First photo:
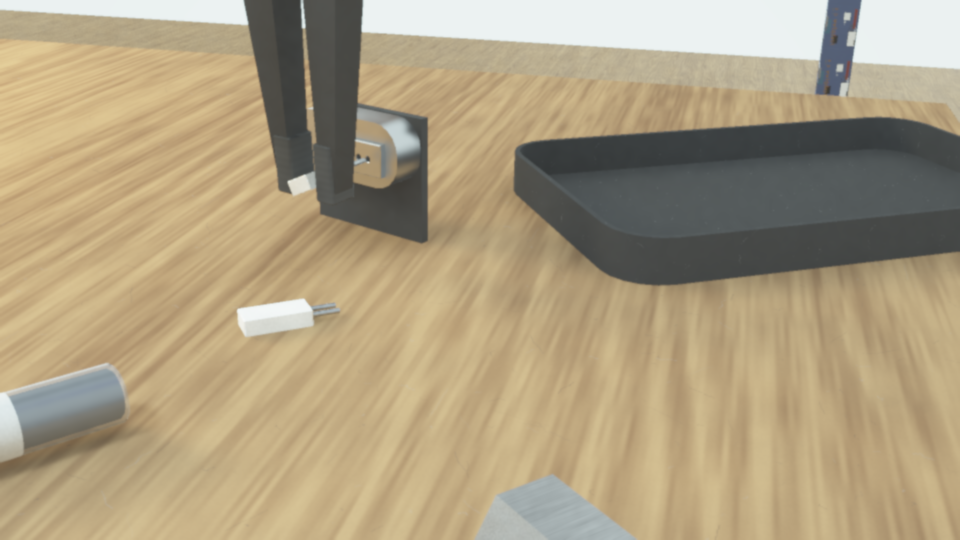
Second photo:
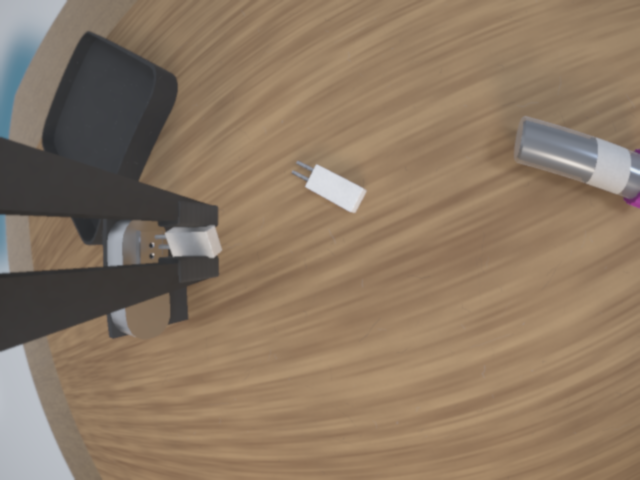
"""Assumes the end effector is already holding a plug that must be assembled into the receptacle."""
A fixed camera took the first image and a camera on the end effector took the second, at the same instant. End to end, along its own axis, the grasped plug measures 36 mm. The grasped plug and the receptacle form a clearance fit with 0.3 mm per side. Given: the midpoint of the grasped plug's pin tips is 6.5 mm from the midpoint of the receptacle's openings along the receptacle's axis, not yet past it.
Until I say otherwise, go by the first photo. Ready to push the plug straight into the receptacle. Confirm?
No. Tilt the plug's back end 3 degrees up in the image, pivoting on its leading end. Twist it 26 degrees clockwise, as seen from its back end. Move the plug 1.0 mm up in the image and 4.2 mm away from the camera. Then push it straight in.
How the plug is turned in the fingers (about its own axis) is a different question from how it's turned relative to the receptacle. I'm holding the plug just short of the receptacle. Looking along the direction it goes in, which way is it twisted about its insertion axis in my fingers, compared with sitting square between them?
Counterclockwise
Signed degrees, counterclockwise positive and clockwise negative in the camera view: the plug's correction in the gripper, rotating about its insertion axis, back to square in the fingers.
-26°
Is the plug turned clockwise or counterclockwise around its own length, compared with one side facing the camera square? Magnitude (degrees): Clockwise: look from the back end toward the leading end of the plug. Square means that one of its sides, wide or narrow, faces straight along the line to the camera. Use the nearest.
1 degree clockwise
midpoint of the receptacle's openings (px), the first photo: x=362, y=158
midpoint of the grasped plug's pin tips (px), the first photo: x=359, y=161
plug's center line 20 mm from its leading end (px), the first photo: x=326, y=174
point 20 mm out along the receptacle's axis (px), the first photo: x=329, y=168
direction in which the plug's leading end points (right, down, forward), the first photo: [0.58, -0.34, 0.74]
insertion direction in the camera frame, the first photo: [0.59, -0.29, 0.75]
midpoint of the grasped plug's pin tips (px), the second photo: x=158, y=242
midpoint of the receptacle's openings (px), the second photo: x=151, y=250
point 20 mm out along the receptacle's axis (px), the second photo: x=177, y=252
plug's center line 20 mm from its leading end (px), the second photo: x=187, y=241
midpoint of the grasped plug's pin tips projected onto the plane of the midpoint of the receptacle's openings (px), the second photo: x=150, y=241
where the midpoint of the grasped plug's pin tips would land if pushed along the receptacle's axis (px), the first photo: x=370, y=158
